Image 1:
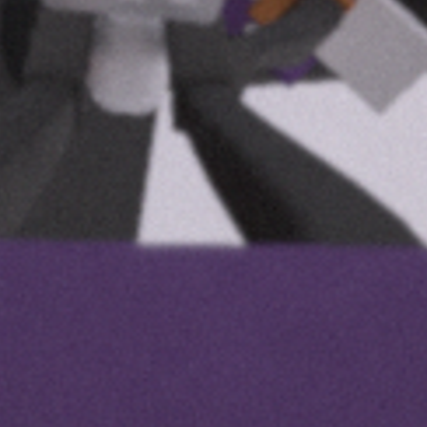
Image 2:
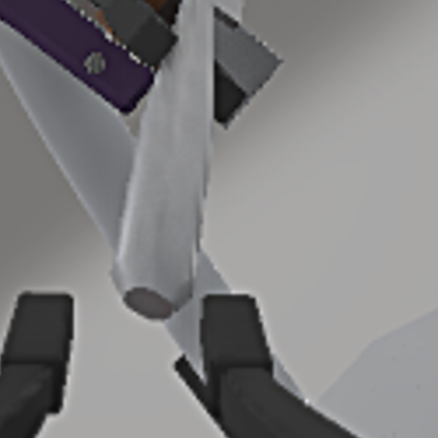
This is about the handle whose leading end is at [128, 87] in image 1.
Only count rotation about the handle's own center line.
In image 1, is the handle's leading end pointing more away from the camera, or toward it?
away
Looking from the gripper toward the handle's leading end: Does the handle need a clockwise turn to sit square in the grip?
no
